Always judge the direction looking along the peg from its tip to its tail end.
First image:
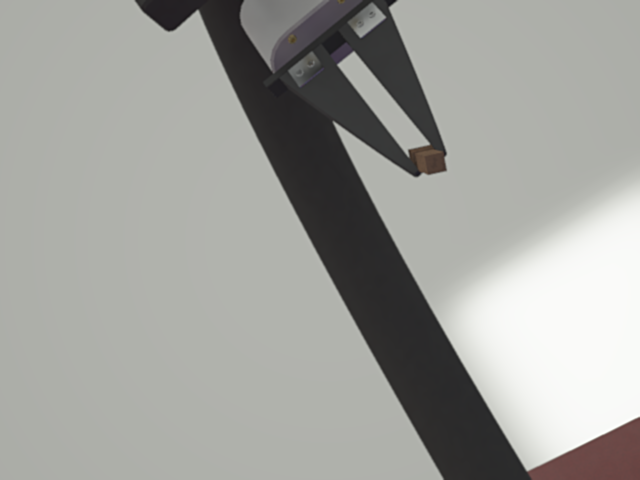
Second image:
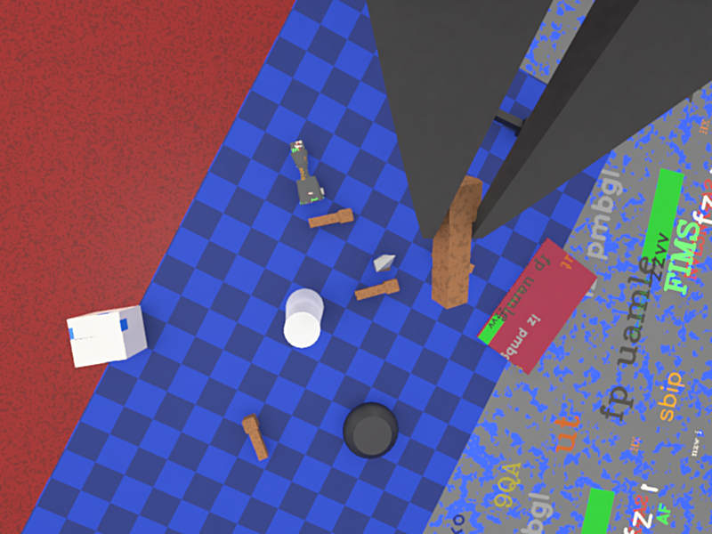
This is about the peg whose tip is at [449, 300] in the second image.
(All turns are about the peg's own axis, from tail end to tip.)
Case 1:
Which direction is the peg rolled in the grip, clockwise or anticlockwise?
clockwise
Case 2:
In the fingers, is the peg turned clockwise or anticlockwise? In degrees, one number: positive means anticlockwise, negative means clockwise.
-26
